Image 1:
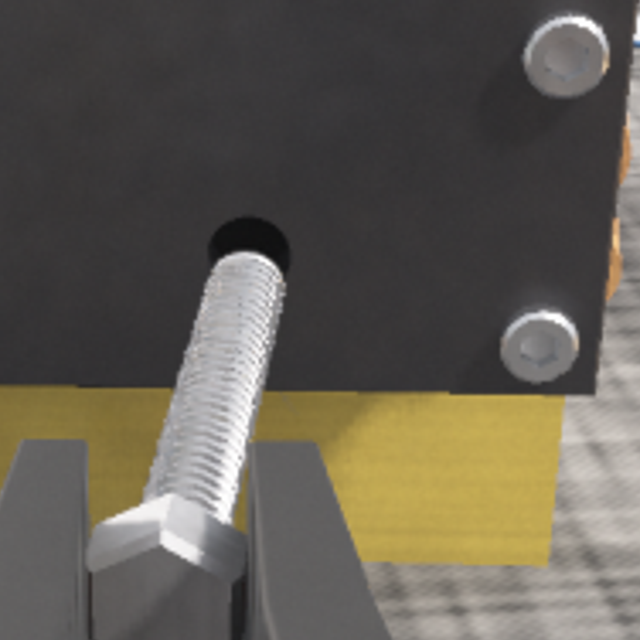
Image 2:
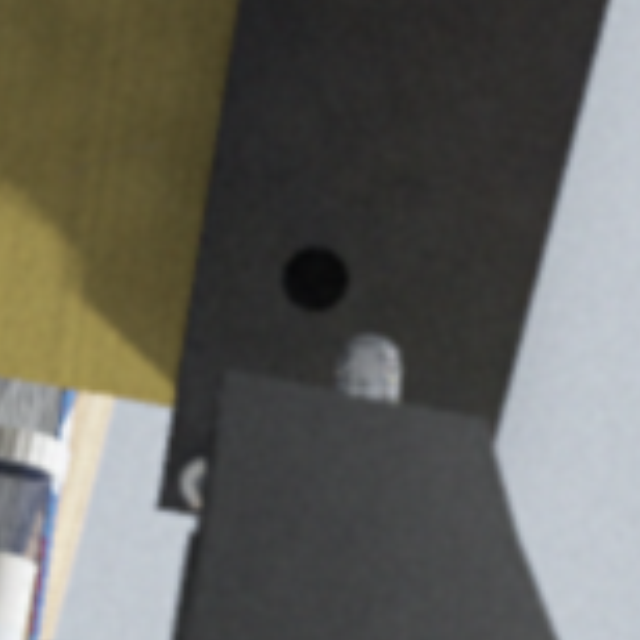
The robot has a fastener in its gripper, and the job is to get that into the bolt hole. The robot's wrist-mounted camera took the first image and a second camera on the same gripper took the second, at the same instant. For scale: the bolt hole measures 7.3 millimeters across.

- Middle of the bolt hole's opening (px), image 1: (248, 256)
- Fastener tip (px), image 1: (246, 286)
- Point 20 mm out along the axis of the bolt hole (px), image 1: (240, 355)
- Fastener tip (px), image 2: (369, 363)
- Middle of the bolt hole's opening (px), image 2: (315, 279)
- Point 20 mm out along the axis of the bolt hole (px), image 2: (308, 345)
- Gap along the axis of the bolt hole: 20.7 mm
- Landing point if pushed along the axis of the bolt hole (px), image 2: (369, 293)
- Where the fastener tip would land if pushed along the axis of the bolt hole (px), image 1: (254, 189)
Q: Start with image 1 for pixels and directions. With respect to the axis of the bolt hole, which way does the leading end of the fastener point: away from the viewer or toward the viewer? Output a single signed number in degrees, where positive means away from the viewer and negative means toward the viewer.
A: -3
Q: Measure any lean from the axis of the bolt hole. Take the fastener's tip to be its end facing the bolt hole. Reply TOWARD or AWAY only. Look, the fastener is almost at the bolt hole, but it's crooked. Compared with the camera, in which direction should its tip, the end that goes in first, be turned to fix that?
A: AWAY
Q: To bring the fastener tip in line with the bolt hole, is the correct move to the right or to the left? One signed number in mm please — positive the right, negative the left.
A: 0.0
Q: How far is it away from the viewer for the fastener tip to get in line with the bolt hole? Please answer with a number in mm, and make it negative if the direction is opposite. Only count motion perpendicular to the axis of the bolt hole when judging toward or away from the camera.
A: 6.1
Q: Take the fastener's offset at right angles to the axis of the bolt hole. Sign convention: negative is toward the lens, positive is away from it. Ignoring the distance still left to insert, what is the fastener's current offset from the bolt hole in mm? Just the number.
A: -6.1
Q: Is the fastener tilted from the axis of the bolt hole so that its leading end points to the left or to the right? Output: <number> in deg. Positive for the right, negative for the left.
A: 4
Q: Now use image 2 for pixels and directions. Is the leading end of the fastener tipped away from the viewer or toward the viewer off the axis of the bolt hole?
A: Away
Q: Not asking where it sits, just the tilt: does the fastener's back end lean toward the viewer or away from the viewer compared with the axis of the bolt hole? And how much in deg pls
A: 5 degrees toward
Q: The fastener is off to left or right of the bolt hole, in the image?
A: Right
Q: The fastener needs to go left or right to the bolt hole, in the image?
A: Left
